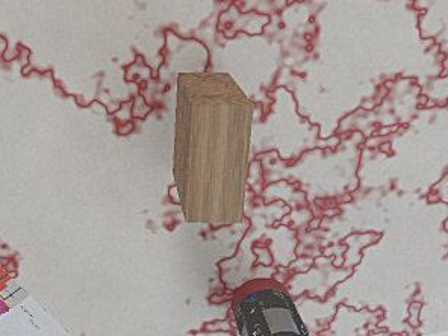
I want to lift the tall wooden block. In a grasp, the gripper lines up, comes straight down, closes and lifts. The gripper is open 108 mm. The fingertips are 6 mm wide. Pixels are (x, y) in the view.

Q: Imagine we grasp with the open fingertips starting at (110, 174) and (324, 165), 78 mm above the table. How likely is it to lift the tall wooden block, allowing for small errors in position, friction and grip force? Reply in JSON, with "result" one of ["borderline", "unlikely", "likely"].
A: {"result": "unlikely"}
